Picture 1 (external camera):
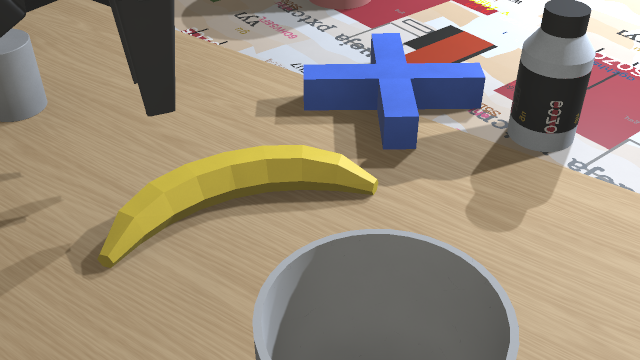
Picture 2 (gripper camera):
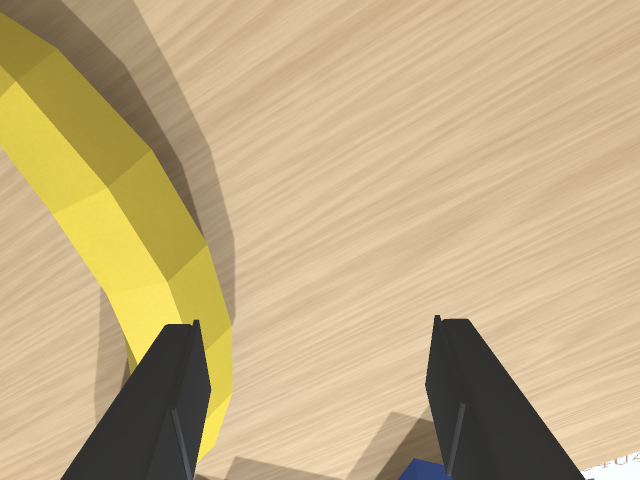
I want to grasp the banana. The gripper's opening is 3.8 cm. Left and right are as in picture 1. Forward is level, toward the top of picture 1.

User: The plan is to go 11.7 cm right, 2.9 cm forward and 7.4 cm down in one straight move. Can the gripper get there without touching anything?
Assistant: No.
